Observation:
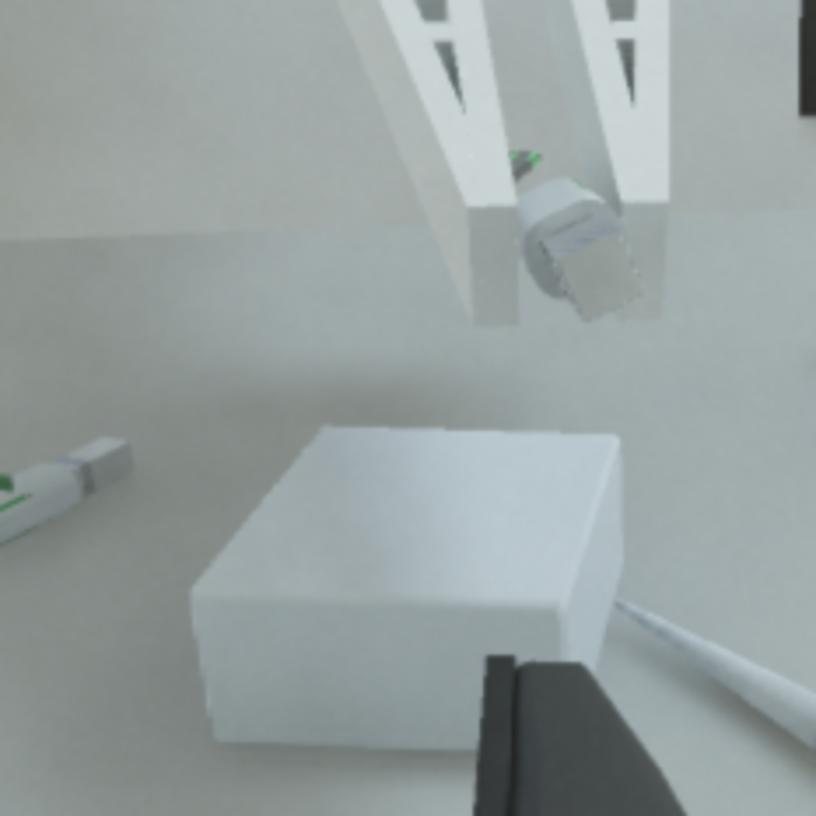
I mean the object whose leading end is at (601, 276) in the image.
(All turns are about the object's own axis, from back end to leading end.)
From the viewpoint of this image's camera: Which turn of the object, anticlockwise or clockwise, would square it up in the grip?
Clockwise

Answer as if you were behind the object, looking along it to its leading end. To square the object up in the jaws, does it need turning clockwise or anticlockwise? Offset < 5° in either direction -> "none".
Anticlockwise

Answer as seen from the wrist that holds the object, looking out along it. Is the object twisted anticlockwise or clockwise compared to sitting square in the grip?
Clockwise

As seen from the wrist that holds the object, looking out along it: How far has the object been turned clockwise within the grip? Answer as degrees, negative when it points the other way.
+23
